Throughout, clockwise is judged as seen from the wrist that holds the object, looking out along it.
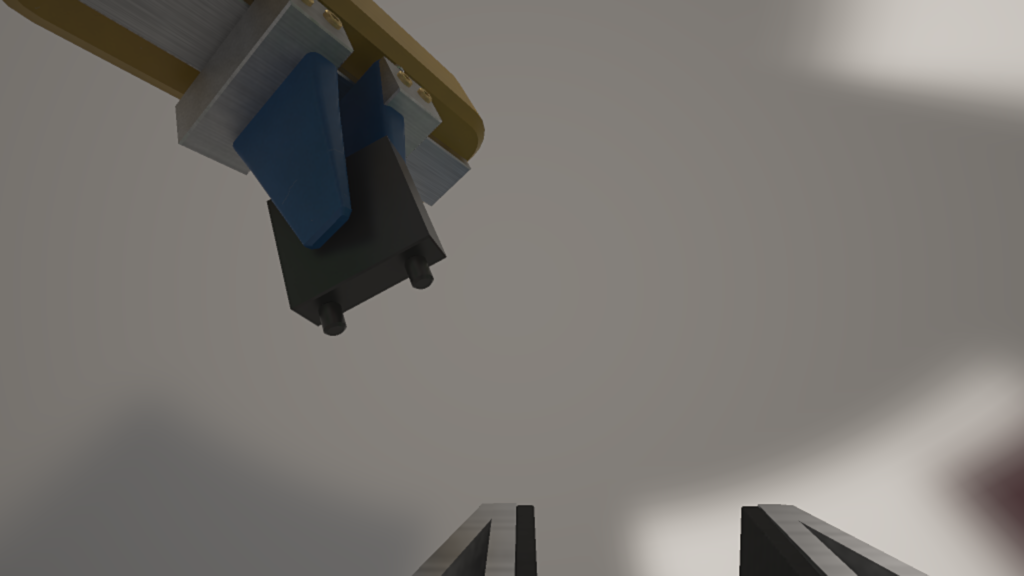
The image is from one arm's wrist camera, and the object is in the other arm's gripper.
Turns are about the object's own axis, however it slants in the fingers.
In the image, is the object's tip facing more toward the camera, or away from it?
Toward
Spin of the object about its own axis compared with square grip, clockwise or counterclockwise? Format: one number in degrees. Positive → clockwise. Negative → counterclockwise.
-20
